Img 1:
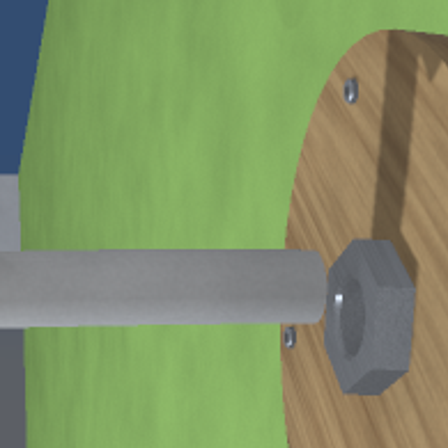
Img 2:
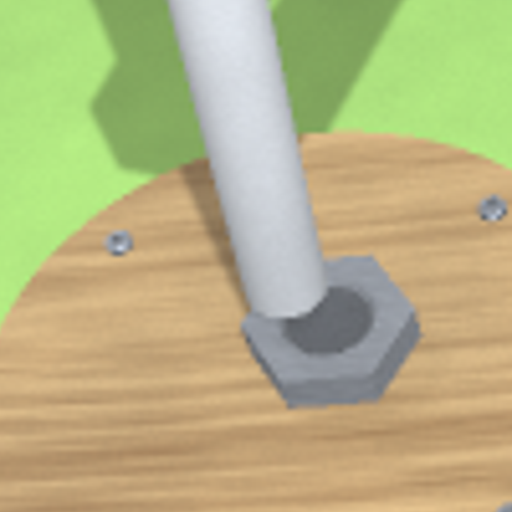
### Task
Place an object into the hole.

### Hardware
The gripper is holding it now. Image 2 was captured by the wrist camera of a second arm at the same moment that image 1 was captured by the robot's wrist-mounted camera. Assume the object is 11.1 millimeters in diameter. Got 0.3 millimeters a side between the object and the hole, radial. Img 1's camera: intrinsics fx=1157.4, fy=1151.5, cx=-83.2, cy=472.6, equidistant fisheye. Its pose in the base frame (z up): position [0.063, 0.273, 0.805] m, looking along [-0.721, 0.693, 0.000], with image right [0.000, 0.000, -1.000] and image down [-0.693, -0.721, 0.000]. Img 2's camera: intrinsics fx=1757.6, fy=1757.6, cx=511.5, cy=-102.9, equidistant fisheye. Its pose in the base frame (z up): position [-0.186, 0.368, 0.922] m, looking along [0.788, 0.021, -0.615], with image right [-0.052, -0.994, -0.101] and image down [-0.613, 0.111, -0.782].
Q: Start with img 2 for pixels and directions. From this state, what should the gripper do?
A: Shift the object 4 mm to the right and 3 mm nearer to the camera. Then push it straight in.
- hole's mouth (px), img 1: [348, 317]
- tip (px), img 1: [313, 286]
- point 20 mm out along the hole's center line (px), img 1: [222, 313]
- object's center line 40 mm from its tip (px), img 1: [52, 288]
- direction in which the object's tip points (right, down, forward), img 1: [1.00, -0.04, 0.02]
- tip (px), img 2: [286, 285]
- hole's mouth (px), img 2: [327, 316]
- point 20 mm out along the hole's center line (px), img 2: [299, 218]
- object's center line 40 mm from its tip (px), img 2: [234, 70]
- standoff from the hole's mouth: 5 mm
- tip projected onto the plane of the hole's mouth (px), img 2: [293, 308]
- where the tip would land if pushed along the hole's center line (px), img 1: [343, 287]
